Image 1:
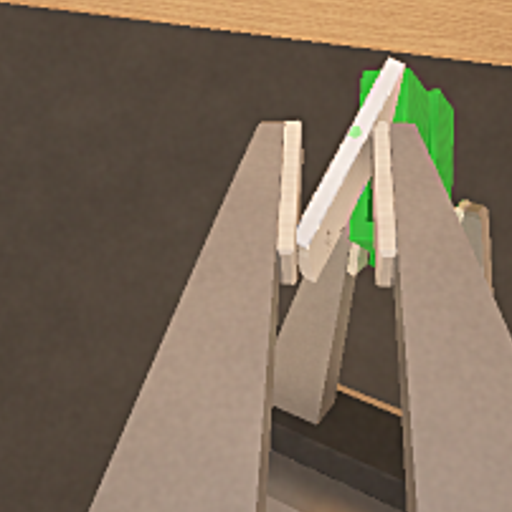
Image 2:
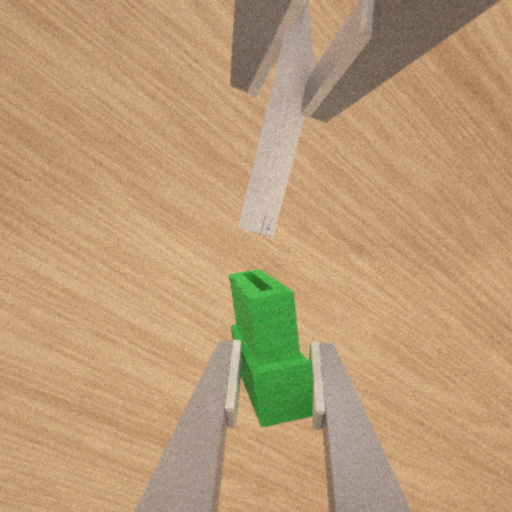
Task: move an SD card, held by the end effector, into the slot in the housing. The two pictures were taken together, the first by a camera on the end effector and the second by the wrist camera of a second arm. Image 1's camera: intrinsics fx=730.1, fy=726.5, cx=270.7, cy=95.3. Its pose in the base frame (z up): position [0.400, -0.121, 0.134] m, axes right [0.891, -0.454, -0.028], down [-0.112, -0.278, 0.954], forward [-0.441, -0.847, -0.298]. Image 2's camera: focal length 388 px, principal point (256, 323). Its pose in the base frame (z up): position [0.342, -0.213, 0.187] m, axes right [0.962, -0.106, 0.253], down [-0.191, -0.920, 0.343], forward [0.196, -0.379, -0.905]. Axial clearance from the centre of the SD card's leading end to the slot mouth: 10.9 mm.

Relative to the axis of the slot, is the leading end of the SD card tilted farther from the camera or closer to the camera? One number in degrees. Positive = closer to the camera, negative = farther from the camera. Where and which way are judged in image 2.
+3
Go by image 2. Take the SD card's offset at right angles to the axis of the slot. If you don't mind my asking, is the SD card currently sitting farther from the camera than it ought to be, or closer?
closer
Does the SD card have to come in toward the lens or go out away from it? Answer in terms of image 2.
out
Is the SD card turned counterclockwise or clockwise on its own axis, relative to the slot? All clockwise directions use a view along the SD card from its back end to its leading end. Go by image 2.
Clockwise
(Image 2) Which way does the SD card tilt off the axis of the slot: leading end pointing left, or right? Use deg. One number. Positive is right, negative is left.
-22
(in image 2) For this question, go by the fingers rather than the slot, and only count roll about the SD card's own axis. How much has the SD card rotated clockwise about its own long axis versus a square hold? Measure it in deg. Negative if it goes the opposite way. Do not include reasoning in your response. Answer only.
+27
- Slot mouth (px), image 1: (378, 150)
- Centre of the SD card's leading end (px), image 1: (346, 208)
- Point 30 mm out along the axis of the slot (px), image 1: (306, 83)
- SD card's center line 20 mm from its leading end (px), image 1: (348, 175)
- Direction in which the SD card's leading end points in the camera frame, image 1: [0.08, 0.35, 0.93]
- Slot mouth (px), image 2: (255, 280)
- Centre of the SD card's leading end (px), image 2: (258, 233)
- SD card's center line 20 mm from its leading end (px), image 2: (287, 118)
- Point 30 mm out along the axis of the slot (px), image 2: (236, 134)
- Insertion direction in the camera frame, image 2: [0.13, 0.95, 0.29]
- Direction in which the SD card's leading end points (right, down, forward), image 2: [-0.25, 0.94, 0.22]
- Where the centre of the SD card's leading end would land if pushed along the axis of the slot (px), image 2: (265, 291)
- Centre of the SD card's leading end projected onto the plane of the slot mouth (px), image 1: (370, 224)
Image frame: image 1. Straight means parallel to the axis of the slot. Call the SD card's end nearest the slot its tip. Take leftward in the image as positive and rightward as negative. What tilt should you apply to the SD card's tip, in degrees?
-22°
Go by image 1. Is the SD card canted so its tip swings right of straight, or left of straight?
Left
